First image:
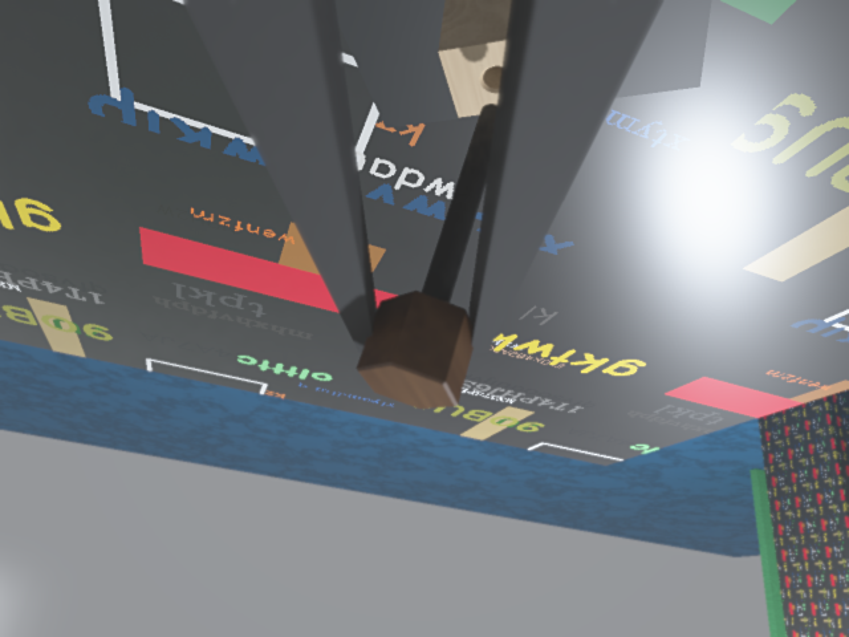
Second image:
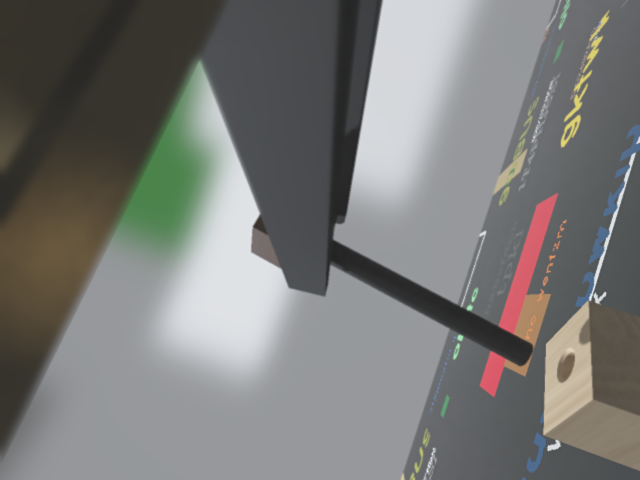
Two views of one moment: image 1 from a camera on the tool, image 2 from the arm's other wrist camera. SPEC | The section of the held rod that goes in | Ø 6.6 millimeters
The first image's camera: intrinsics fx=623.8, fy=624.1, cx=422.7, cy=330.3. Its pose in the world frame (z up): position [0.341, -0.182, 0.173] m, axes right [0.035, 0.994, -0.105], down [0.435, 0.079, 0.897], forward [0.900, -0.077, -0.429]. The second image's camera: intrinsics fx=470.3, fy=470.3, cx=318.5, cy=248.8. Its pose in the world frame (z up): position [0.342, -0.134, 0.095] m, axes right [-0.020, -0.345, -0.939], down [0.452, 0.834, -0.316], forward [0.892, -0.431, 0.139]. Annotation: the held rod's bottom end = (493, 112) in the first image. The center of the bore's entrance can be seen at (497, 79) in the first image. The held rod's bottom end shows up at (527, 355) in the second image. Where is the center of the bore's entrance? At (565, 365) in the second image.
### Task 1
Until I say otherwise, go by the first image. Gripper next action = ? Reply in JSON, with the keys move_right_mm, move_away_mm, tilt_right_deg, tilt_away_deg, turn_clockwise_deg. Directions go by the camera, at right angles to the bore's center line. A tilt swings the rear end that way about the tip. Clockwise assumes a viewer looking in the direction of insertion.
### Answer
{"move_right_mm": 0.2, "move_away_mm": -3.0, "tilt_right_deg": 10, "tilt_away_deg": 1, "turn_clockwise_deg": 0}
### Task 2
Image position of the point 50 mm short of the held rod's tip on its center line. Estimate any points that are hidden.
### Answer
(442, 276)
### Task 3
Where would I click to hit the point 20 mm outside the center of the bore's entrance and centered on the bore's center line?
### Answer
(492, 140)
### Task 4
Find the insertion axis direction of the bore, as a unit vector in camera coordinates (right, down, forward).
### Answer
[0.10, -0.90, 0.43]
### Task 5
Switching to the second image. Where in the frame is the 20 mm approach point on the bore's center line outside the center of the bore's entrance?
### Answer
(484, 337)
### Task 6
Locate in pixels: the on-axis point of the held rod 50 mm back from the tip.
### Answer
(353, 263)
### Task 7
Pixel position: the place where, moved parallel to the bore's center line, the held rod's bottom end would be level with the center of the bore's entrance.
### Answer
(559, 367)
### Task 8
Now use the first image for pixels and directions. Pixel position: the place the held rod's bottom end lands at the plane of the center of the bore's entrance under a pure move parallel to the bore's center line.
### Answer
(495, 89)
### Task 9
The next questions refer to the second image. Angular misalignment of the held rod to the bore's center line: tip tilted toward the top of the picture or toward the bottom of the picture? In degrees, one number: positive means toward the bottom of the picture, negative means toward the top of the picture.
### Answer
+9.5
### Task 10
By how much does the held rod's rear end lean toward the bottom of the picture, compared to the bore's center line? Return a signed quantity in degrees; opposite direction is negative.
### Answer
-9.5
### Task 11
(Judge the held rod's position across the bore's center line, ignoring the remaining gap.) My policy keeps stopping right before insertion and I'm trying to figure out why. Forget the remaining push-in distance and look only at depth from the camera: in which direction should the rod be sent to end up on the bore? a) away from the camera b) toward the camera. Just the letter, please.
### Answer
b
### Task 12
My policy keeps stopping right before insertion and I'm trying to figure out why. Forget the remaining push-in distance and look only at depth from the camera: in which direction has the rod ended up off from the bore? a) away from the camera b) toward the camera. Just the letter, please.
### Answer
a
